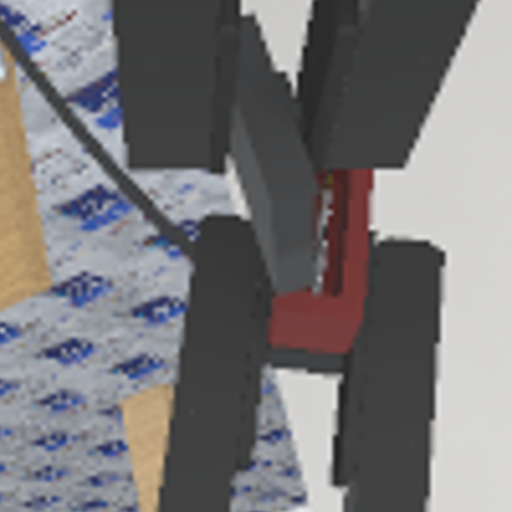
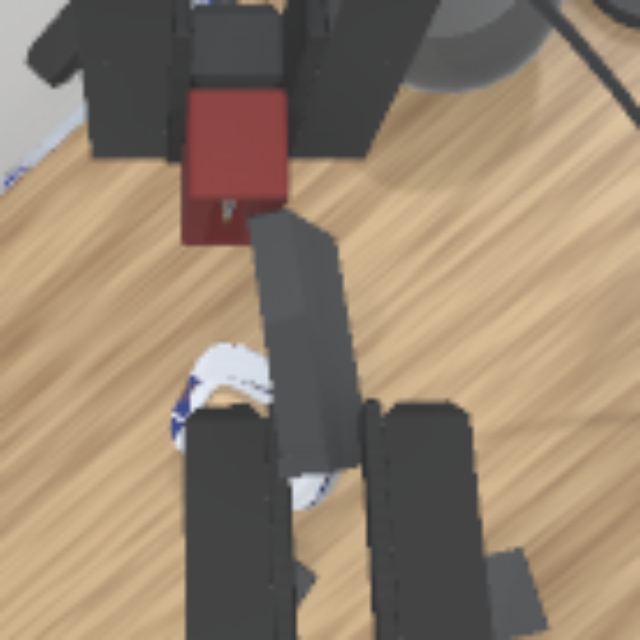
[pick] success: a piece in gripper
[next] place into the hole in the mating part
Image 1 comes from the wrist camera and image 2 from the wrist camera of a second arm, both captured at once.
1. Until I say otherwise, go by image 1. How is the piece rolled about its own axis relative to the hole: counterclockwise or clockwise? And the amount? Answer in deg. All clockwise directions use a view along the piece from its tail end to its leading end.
counterclockwise, 23°

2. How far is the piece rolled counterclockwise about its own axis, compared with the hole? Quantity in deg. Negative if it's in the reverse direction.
23

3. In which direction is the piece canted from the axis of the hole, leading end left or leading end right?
right

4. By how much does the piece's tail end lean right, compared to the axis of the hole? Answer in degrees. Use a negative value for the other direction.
-6
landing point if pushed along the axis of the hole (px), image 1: (268, 218)
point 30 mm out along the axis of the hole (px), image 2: (235, 473)
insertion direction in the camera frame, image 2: [0.00, -0.97, 0.26]
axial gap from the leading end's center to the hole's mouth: 0.8 mm
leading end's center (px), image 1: (269, 216)
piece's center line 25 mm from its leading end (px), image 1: (263, 120)
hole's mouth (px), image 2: (229, 223)
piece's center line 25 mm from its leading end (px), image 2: (325, 434)
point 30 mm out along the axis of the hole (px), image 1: (360, 97)
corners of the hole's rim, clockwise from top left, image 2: (213, 202), (261, 202), (243, 240), (203, 240)

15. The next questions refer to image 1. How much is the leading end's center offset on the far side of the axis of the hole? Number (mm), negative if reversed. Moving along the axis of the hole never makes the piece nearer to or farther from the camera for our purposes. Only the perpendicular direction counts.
-2.7

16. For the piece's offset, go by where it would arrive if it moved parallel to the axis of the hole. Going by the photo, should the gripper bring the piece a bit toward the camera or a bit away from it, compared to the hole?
A bit away from the camera, 2.7 mm.
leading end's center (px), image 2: (294, 226)
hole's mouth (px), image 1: (327, 214)
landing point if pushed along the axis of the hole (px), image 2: (294, 220)

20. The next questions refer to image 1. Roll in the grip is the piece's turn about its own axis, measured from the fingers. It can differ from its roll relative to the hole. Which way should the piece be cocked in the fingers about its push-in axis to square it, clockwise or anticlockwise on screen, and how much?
clockwise, 14°

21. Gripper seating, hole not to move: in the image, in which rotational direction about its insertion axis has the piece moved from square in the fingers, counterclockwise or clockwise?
Counterclockwise

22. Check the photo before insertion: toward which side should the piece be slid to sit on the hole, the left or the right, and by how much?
The right, 7.6 mm
